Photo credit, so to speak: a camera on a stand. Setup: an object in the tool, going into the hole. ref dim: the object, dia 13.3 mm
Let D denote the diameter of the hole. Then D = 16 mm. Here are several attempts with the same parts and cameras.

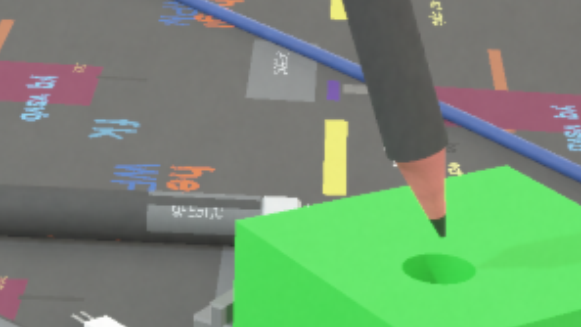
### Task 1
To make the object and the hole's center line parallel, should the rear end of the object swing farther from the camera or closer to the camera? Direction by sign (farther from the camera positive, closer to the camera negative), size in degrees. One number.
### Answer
4

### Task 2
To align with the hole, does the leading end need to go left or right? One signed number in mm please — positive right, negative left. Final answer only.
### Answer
-0.3

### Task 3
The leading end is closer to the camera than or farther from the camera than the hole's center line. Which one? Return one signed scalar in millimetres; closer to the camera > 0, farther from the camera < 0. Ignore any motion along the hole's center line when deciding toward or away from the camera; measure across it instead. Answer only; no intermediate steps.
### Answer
2.0

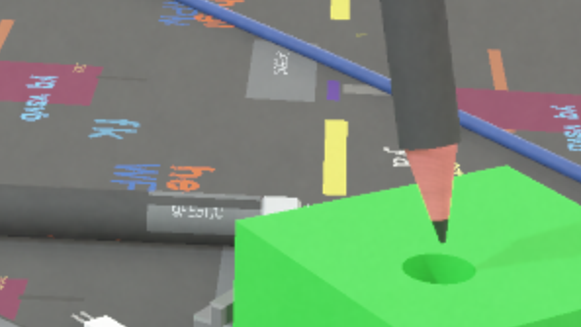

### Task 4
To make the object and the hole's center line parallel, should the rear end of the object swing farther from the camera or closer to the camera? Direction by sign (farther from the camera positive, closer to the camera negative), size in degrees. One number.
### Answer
-11

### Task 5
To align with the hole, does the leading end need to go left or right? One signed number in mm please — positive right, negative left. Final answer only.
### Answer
-0.5

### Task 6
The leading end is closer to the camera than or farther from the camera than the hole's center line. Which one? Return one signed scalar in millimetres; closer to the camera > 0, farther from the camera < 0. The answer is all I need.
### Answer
2.7

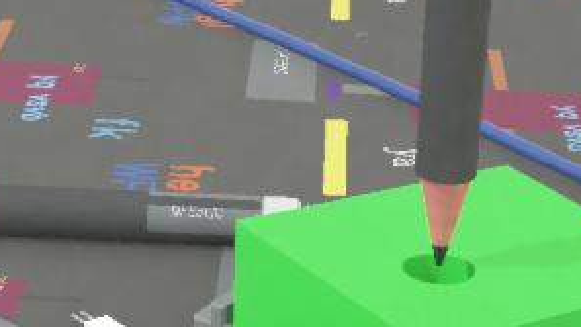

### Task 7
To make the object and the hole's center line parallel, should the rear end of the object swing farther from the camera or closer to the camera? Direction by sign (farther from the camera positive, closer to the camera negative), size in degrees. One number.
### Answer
0

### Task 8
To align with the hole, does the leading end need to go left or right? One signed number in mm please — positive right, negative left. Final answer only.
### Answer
0.0

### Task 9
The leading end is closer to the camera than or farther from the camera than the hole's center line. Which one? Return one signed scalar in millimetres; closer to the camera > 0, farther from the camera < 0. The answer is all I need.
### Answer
0.0

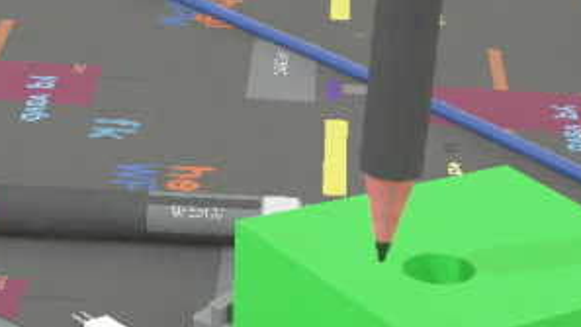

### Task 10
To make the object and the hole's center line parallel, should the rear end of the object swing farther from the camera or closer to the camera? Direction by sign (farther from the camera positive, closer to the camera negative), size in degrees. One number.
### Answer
1

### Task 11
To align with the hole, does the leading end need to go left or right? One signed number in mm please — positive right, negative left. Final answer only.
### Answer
12.3

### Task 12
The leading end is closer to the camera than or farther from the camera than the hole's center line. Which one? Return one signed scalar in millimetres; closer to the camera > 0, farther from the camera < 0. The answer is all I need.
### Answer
5.4

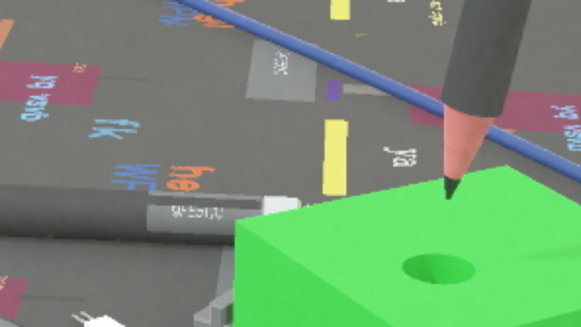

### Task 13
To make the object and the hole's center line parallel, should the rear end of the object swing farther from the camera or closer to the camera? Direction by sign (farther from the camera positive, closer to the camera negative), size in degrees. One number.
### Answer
-1

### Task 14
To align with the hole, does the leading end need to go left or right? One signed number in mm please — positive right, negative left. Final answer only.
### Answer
-0.8

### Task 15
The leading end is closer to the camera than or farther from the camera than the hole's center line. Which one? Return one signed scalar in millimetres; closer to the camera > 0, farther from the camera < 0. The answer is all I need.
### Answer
0.1

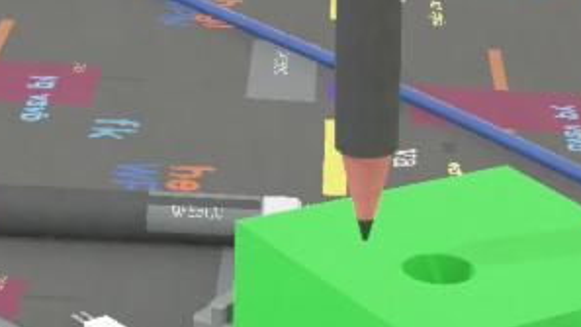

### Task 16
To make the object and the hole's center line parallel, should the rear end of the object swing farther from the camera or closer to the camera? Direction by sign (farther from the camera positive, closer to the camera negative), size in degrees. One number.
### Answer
2

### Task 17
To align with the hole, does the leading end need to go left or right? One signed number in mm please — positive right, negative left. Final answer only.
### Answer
16.0

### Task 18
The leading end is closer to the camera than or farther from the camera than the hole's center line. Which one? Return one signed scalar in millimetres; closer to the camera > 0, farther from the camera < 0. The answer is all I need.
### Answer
2.7

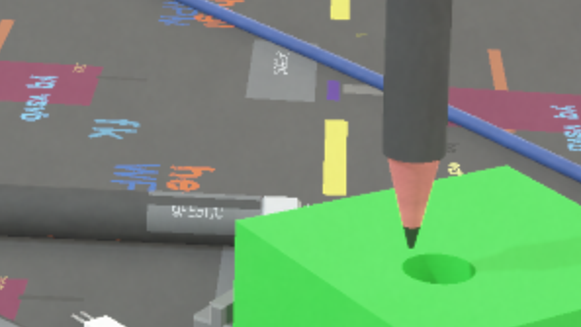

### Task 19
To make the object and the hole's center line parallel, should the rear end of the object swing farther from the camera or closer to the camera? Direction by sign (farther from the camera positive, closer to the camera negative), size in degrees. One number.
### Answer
-2

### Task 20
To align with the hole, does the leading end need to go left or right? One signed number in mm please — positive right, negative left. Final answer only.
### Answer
6.2

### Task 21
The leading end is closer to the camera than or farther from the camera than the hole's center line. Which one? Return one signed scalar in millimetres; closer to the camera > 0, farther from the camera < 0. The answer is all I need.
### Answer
5.1

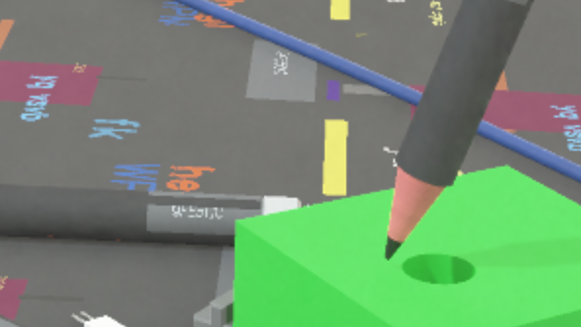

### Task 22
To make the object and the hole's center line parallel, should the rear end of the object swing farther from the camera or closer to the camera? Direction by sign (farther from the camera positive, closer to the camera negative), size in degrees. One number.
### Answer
-2

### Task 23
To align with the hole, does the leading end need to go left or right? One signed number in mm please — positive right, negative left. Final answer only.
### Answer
11.2

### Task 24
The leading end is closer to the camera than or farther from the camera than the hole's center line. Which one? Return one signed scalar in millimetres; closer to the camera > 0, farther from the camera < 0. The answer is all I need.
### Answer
1.7
